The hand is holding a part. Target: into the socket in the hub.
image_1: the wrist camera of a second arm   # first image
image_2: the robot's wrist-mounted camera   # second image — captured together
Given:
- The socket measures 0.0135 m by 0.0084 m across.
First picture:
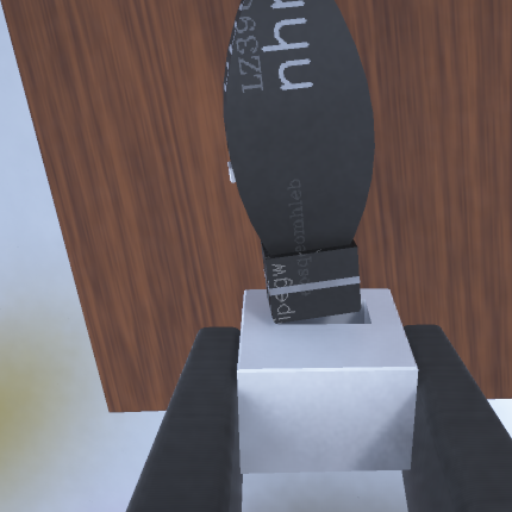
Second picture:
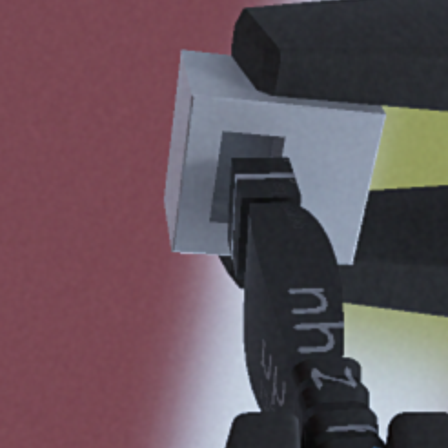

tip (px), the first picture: [313, 306]
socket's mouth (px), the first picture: [323, 311]
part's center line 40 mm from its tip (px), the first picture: [287, 16]
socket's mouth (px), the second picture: [246, 180]
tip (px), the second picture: [256, 196]
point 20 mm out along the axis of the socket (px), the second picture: [267, 254]
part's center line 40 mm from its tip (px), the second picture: [311, 396]
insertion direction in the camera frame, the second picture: [-0.17, -0.59, 0.79]
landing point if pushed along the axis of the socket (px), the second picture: [255, 191]
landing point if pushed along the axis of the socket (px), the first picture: [313, 315]
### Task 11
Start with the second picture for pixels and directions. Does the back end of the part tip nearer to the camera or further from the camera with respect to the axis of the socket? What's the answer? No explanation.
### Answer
further
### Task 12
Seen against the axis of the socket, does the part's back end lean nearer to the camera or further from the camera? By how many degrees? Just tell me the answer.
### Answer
further, 6 degrees
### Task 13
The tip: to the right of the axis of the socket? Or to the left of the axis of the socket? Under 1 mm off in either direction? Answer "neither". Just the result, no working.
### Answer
neither
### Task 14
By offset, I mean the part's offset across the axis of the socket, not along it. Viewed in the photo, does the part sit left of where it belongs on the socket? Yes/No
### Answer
No
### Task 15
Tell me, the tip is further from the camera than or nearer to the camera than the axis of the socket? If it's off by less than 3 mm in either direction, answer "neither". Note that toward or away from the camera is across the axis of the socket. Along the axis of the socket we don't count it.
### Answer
neither
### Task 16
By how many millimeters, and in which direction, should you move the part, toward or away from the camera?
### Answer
2.0 mm toward the camera
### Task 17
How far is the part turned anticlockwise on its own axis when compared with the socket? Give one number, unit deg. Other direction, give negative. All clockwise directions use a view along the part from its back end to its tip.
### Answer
6
